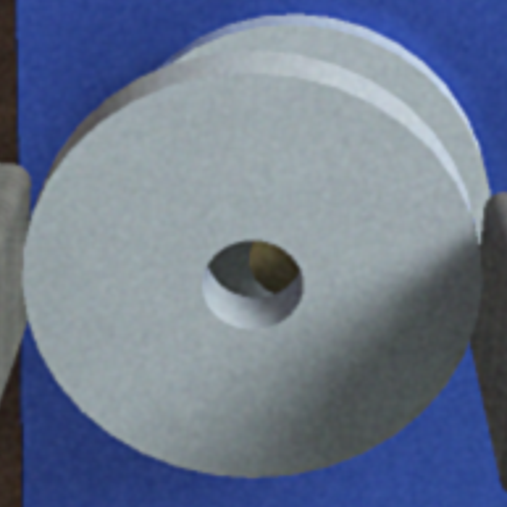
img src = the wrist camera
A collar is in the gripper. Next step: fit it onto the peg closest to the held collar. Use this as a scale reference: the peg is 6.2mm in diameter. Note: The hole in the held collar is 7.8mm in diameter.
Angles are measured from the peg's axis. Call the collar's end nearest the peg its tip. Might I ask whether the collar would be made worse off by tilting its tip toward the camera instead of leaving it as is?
Yes
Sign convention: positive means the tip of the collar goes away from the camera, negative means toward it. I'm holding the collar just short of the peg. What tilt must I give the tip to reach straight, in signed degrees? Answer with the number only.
8.5
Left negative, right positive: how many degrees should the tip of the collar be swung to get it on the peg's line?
3.4°
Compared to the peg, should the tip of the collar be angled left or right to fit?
Right.
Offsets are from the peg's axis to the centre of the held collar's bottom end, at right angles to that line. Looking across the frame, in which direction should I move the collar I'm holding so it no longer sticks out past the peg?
To the right.
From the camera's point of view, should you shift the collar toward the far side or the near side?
The far side
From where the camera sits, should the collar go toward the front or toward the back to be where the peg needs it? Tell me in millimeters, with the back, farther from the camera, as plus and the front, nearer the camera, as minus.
+1.5 mm
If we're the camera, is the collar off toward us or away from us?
toward us
